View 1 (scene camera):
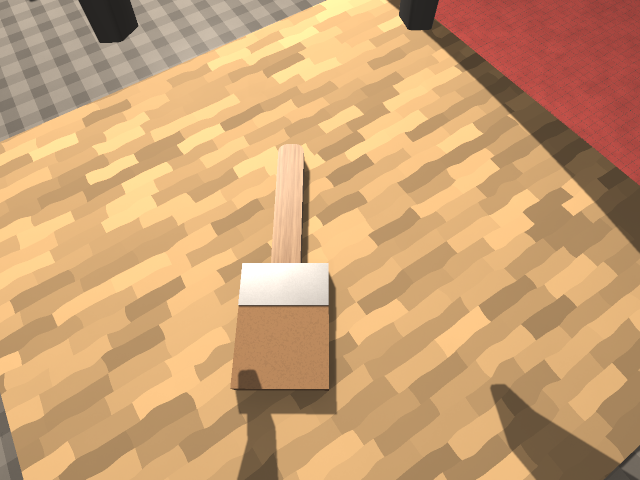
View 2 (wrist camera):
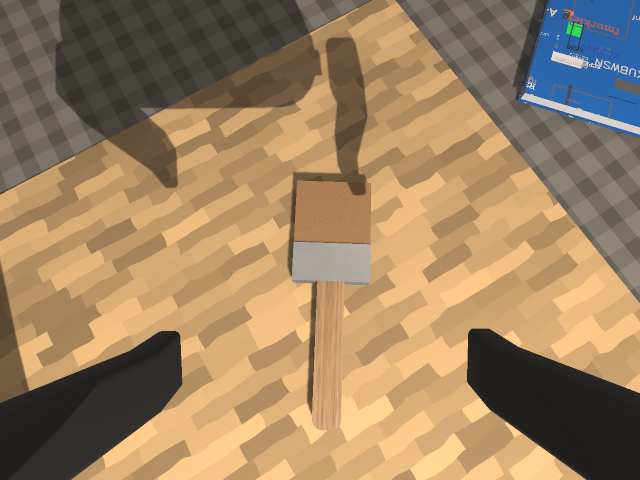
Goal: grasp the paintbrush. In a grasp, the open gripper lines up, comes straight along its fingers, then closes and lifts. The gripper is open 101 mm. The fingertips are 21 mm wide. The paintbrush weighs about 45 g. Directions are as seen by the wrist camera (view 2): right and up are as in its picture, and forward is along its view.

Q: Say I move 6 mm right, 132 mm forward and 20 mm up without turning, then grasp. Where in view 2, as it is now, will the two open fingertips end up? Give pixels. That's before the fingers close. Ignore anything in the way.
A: (256, 273) and (406, 272)

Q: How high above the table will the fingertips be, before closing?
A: 10 mm

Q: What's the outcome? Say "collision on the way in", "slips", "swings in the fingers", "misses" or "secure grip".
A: secure grip

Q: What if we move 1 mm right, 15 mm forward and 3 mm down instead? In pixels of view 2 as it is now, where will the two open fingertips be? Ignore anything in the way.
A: (196, 355) and (455, 353)

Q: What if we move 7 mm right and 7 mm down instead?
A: (201, 379) and (487, 377)

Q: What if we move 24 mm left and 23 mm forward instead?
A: (143, 343) and (389, 341)

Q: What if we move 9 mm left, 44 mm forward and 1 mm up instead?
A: (194, 329) and (414, 327)

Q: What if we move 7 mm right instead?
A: (201, 359) and (487, 357)
